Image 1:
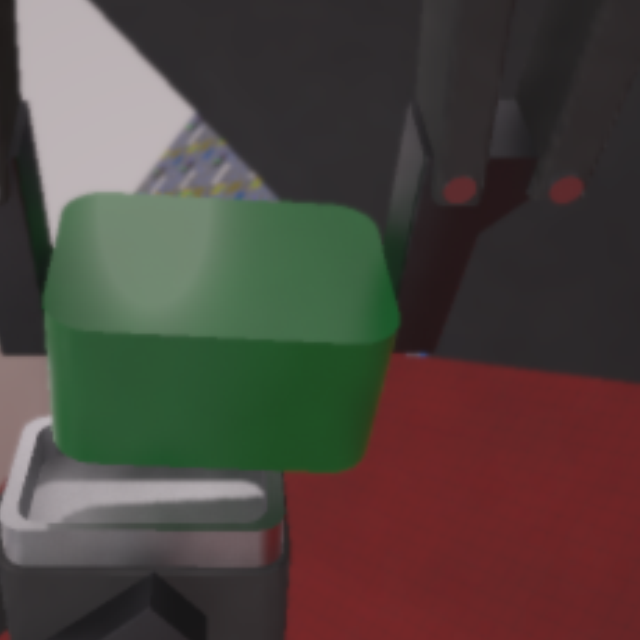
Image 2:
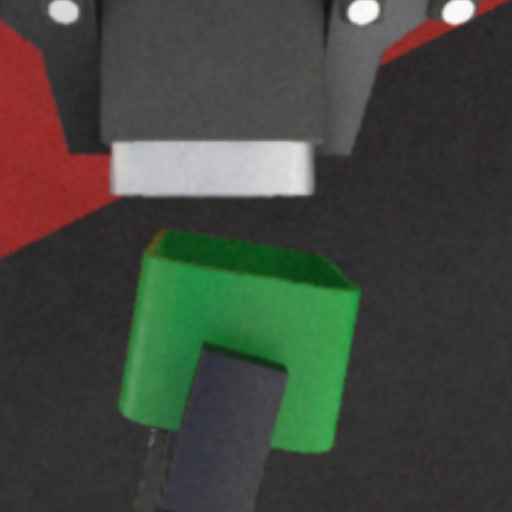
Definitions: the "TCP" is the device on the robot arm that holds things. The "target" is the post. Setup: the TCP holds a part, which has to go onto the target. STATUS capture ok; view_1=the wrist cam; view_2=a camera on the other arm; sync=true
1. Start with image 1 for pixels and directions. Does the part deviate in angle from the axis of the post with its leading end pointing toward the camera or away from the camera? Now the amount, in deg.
10° away

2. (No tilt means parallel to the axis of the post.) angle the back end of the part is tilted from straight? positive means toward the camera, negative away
+10°

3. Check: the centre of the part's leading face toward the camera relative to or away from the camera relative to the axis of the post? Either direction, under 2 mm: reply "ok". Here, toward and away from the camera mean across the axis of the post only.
away

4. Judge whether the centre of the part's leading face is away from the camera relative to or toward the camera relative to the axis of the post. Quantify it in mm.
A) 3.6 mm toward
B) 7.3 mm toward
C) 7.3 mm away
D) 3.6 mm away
C

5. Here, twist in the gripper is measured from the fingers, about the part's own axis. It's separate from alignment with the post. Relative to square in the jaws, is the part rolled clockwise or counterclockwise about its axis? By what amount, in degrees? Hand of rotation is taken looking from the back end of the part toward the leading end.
0°
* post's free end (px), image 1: (146, 468)
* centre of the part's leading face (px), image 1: (210, 390)
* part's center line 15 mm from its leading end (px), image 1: (216, 328)
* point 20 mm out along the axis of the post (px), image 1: (142, 378)
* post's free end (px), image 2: (210, 195)
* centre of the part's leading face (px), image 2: (247, 255)
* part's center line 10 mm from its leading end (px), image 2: (239, 302)
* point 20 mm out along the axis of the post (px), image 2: (210, 299)
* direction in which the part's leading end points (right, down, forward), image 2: [0.16, -0.98, -0.06]
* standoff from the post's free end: 12.4 mm
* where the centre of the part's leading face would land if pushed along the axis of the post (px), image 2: (247, 195)
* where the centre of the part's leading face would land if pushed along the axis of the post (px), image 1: (210, 444)
